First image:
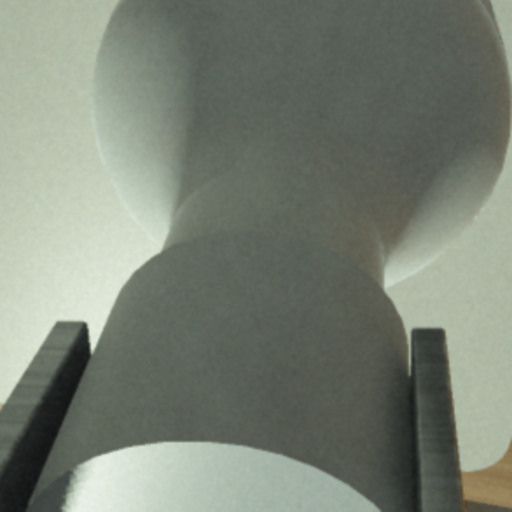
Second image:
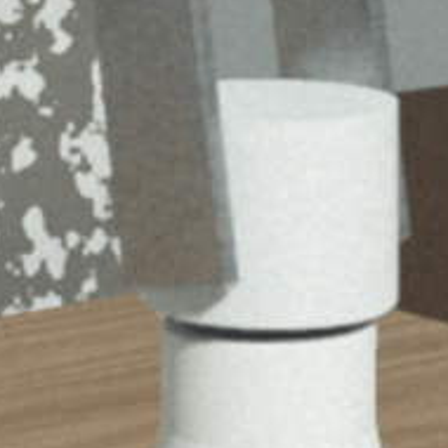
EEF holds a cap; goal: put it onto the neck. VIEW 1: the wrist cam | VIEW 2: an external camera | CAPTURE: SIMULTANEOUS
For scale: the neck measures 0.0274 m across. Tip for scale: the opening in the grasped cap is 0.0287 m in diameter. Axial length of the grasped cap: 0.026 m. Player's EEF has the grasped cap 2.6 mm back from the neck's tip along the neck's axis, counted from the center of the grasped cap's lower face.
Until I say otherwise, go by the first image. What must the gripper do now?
It's lined up and straight, so slide it straight on.
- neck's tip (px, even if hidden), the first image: (261, 334)
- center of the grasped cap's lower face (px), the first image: (258, 351)
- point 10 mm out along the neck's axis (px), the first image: (248, 405)
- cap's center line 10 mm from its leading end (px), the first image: (244, 425)
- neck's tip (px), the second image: (267, 319)
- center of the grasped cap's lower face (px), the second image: (267, 299)
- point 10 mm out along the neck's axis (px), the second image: (267, 242)
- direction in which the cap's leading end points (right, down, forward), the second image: [0.01, 1.00, 0.08]
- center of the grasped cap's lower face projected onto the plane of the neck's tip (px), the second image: (267, 319)
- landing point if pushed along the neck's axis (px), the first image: (261, 334)
